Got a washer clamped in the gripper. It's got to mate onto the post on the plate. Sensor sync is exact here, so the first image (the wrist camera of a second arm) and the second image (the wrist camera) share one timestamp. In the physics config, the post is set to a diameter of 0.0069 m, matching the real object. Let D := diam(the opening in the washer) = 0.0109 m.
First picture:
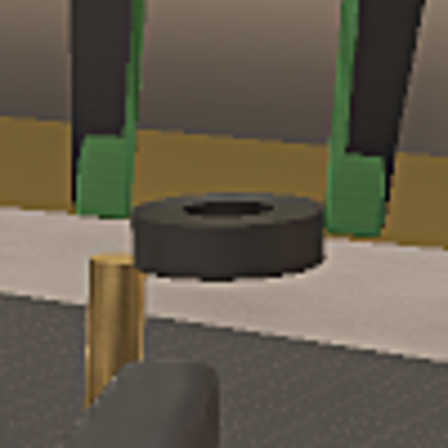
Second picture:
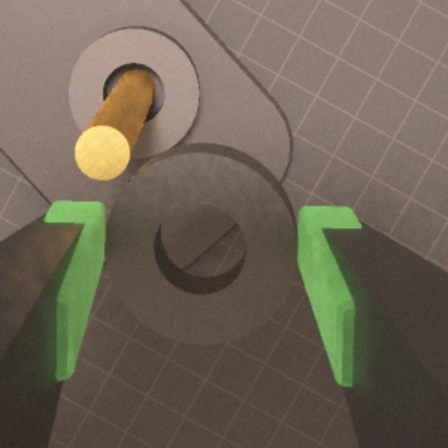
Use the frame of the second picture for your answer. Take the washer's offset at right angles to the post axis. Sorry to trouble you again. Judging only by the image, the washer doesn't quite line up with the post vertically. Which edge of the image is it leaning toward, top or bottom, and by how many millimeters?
Bottom, 10 mm
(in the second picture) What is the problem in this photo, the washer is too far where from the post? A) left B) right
B
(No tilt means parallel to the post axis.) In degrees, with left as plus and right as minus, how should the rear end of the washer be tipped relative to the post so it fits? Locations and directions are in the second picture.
-4.5°
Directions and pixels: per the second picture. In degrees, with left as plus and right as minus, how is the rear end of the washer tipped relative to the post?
+4.5°
